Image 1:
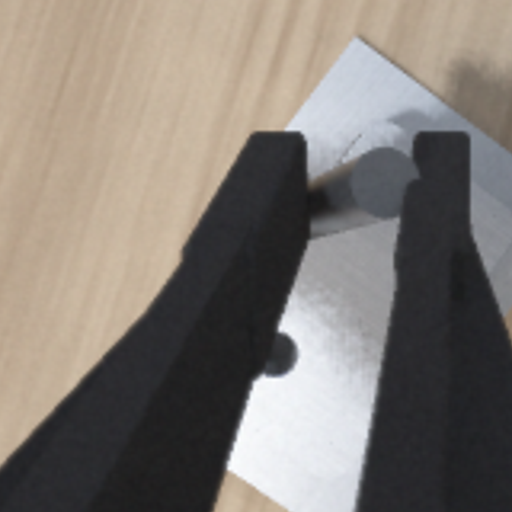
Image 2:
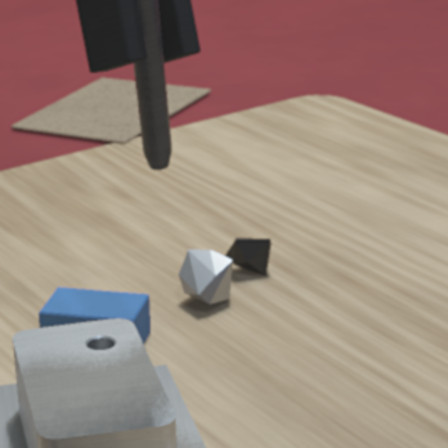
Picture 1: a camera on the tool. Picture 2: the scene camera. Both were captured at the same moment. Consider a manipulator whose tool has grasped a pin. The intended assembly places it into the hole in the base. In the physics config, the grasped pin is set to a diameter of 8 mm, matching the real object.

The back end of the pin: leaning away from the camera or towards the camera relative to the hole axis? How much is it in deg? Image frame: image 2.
towards, 10 deg

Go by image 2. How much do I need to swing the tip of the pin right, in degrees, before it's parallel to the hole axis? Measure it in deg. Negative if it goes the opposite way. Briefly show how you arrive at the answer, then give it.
Tip at (159, 165)
30 mm back along its center line: (149, 67)
If it were straight, that would be at (155, 59)
The difference has a component of 7.0 px left
At about 3.85 px/mm, that's 7.0 / 3.85 = 1.8 mm
Its back end leans asin(1.8 / 30) = 3° that way, so its tip points right
=> -3

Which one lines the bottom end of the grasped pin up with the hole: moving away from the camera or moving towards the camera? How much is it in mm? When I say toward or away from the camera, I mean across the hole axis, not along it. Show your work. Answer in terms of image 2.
Tip at (159, 165), hole at (100, 342)
Gap along the axis ≈ 65.7 mm
Pushed straight in, it lands at (166, 373)
Its miss has a component of 32.9 px towards the camera
Scale that way ≈ 1.56 px/mm
Offset = 32.9 / 1.56 = 21.1 mm
=> away, 21.1 mm

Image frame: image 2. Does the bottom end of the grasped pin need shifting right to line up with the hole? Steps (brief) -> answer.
Tip at (159, 165), hole at (100, 342)
Gap along the axis ≈ 65.7 mm
Pushed straight in, it lands at (166, 373)
Its miss has a component of 64.5 px right
Scale that way ≈ 3.33 px/mm
Offset = 64.5 / 3.33 = 19.4 mm
=> no
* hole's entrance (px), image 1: (274, 354)
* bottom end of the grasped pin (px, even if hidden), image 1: (290, 218)
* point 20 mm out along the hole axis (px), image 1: (275, 366)
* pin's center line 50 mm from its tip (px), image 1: (374, 187)
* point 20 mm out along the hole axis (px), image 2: (97, 285)
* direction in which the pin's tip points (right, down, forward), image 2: [0.19, 0.80, 0.57]
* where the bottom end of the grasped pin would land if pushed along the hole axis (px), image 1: (284, 215)
